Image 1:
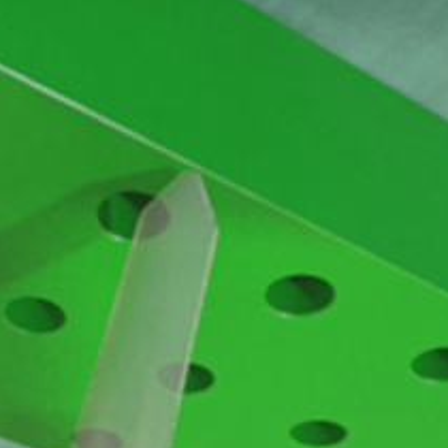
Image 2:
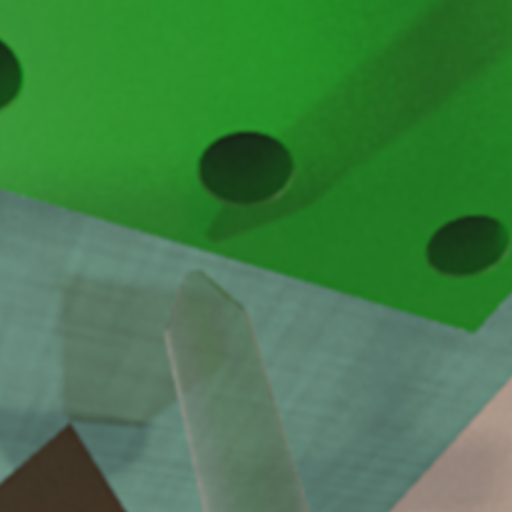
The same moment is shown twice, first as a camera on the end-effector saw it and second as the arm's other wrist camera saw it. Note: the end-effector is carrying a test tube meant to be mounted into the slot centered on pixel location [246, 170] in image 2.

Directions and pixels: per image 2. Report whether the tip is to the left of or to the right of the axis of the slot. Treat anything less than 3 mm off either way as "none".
Left
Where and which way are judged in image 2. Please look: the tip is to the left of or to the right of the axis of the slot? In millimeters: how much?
Left, 7.1 mm
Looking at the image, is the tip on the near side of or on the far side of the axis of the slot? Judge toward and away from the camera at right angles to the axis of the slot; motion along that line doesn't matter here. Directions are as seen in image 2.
Far side
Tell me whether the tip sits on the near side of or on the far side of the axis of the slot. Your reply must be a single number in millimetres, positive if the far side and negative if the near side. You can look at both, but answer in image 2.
13.9
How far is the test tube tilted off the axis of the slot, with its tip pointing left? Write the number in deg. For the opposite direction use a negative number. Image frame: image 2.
9
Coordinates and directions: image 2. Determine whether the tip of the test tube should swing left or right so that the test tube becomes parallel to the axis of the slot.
Right
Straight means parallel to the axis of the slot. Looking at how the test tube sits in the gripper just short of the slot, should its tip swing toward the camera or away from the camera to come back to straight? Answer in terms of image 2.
Its tip should swing 2° toward the camera.
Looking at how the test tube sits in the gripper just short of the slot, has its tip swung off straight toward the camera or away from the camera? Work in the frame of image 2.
Its tip has swung 2° away from the camera.
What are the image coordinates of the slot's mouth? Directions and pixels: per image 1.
[132, 217]
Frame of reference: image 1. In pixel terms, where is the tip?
[191, 177]
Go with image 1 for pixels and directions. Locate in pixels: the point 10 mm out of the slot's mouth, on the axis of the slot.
[128, 267]
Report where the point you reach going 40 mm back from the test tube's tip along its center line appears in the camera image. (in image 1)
[125, 427]
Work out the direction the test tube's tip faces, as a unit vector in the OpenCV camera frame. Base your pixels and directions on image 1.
[0.27, -0.75, 0.61]
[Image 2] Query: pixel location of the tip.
[194, 276]
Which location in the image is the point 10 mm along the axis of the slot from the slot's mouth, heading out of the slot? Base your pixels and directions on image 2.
[250, 227]
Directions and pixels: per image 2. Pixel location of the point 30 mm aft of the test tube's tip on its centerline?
[244, 465]
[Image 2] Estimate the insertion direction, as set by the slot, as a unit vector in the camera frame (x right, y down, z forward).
[-0.11, -0.73, 0.67]
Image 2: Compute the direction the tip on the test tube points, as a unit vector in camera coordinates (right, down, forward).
[-0.27, -0.69, 0.67]
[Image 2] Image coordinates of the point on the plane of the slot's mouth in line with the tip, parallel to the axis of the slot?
[193, 255]
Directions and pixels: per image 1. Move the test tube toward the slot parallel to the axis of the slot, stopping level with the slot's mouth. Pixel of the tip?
[191, 158]
